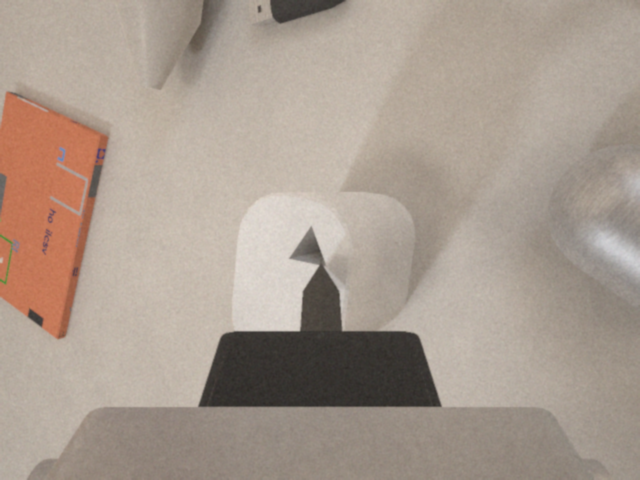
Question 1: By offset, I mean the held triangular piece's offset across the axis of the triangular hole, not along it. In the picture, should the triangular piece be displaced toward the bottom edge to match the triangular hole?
No
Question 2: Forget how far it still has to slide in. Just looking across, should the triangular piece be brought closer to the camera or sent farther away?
farther away
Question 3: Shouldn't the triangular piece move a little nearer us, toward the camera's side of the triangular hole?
No
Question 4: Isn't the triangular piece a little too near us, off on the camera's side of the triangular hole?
Yes
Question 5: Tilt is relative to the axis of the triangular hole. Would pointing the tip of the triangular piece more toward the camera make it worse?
No
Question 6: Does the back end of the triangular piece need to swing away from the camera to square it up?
Yes
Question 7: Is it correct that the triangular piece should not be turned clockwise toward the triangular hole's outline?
No
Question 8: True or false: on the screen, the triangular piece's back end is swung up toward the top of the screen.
False
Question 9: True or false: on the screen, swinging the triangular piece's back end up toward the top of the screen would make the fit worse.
False
